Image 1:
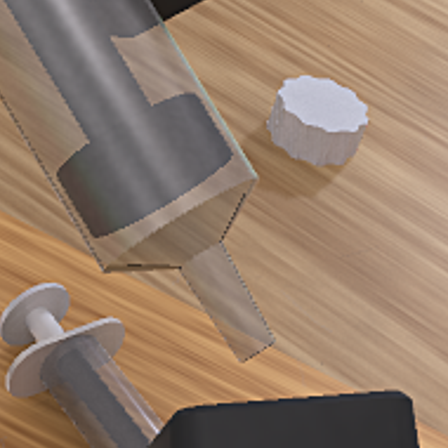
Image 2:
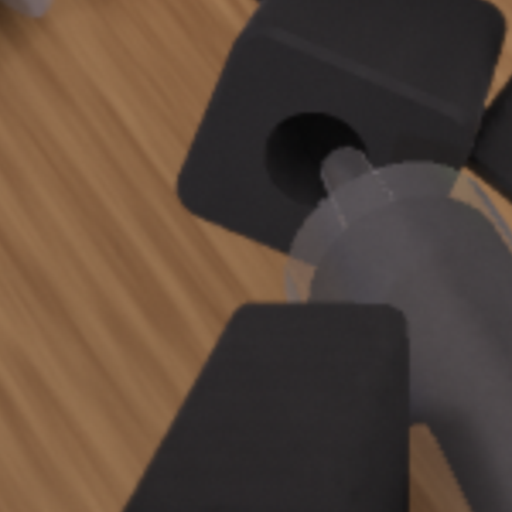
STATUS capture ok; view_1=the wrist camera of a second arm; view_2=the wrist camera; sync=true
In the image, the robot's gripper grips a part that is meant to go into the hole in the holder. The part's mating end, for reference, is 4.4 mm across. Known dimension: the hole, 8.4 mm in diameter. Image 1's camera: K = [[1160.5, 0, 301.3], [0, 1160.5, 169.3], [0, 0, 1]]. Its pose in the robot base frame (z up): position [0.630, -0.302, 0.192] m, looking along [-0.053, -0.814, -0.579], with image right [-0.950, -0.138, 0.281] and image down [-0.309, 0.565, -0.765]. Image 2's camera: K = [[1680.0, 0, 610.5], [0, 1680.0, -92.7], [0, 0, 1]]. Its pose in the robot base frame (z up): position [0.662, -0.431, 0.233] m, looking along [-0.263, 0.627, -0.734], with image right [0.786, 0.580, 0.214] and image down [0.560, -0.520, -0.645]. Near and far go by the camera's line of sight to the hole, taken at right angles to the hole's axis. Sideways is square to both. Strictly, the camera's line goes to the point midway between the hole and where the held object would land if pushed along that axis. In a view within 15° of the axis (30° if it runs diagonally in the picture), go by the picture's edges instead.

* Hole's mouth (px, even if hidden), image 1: (281,415)
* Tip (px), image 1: (258,352)
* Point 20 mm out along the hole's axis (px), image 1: (257,198)
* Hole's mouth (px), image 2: (316,160)
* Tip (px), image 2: (343,167)
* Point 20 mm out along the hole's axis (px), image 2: (250,296)
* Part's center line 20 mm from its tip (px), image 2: (428,321)
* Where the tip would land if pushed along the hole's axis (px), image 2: (356,138)
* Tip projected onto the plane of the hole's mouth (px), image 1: (264,410)

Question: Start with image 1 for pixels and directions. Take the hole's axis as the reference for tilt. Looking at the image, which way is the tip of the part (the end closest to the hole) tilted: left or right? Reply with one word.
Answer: right

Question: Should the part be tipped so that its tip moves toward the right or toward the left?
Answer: Its tip should move toward the left.

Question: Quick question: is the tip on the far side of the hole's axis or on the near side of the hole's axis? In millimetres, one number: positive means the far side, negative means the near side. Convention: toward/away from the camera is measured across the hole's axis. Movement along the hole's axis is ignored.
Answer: -3.6

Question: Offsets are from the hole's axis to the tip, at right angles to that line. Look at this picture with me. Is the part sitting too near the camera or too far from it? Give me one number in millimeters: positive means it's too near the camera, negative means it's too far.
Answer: +3.6 mm

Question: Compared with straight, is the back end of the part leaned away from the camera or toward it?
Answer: Toward the camera
